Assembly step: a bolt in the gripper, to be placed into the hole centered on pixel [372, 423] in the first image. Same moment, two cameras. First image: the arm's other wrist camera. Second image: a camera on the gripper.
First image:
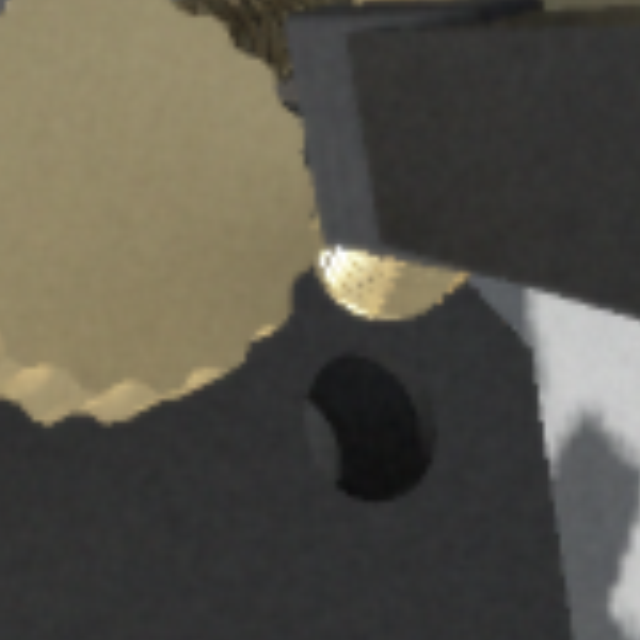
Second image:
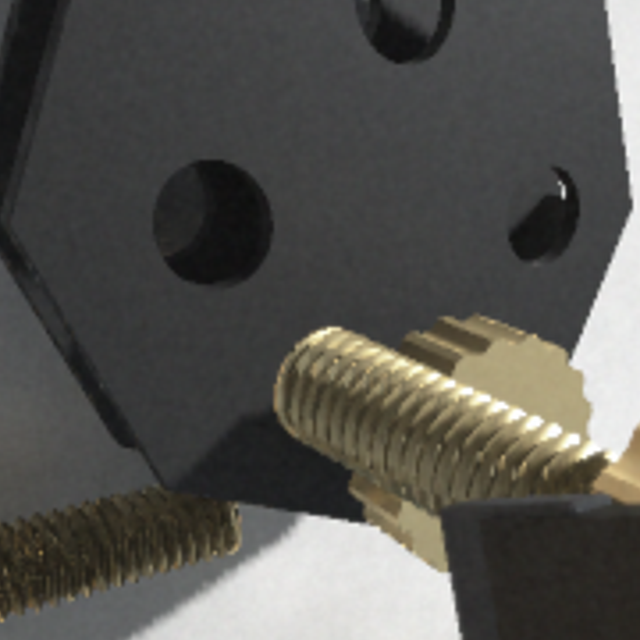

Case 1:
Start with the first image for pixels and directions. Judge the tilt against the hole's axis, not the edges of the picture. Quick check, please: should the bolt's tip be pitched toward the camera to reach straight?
Yes

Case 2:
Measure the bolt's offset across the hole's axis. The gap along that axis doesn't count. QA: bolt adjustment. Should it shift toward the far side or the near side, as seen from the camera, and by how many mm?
Far side, 5 mm

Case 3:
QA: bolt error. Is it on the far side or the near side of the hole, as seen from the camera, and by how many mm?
Near side, 5 mm

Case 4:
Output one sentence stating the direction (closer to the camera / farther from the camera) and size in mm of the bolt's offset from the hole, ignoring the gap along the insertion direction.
The bolt is 5 mm closer to the camera.

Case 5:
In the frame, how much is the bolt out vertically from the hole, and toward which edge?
21 mm, toward the top edge

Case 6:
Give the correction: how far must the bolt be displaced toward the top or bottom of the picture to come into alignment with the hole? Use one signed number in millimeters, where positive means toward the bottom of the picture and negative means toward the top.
+21 mm
